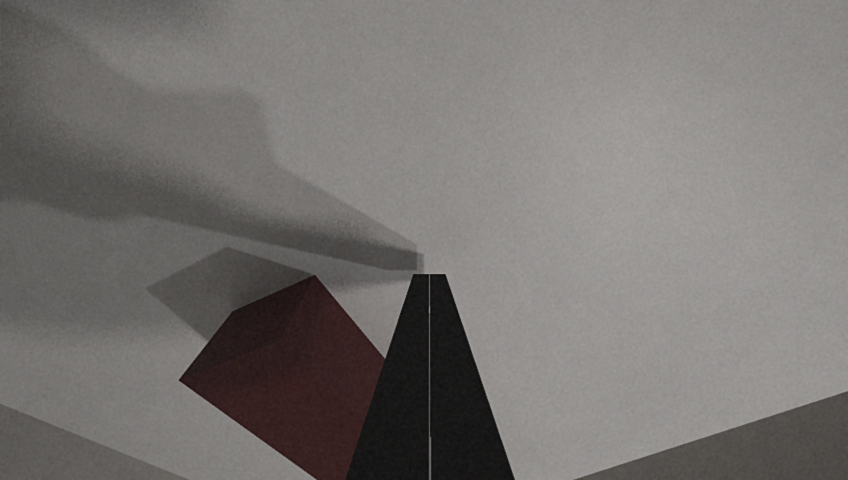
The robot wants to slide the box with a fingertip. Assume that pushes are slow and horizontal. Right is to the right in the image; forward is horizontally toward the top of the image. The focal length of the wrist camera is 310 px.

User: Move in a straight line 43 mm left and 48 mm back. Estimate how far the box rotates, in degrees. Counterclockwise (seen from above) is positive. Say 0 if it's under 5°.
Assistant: 10

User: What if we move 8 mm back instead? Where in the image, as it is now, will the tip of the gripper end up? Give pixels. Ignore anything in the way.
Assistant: (429, 300)

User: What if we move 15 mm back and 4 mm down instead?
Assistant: (429, 307)

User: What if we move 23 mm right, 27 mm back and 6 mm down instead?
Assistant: (480, 325)
